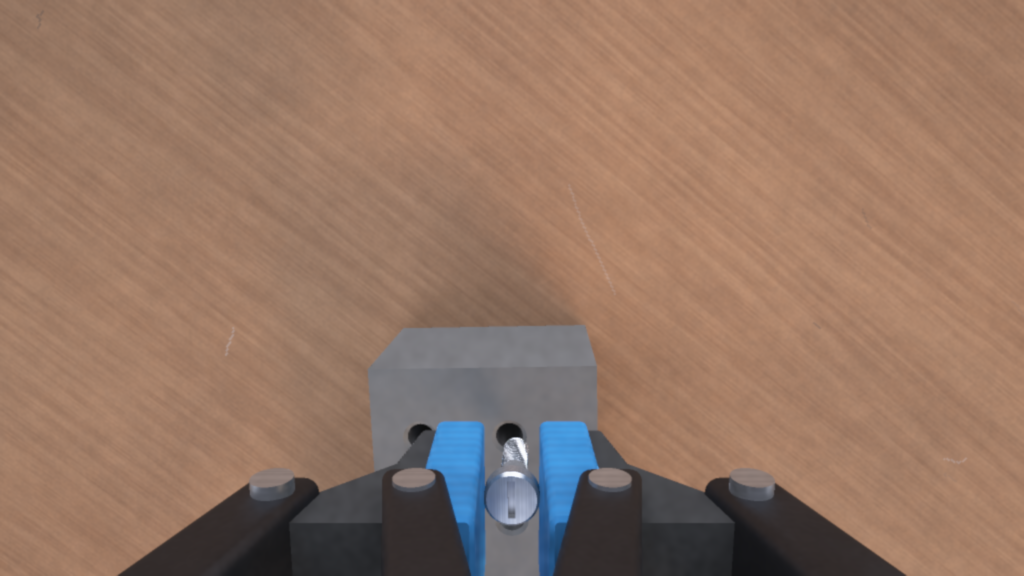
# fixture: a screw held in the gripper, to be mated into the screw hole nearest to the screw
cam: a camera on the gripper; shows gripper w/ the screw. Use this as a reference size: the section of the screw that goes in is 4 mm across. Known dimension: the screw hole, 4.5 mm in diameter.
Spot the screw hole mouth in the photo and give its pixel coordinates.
(509, 437)
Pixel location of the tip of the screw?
(516, 449)
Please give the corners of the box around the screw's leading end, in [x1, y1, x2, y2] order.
[503, 437, 528, 460]
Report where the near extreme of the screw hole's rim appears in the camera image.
(510, 424)
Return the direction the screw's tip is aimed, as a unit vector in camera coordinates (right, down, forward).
[0.04, -0.14, 0.99]
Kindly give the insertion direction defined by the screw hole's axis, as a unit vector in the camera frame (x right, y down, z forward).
[0.04, -0.17, 0.98]
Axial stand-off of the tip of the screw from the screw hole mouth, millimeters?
4 mm
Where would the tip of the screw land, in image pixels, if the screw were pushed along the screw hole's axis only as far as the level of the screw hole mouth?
(517, 438)
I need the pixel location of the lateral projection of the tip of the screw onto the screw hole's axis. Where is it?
(508, 448)
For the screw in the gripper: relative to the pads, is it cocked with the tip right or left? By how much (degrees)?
Right, 2°
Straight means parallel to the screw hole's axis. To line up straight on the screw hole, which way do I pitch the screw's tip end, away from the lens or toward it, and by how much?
Toward the lens, 2°
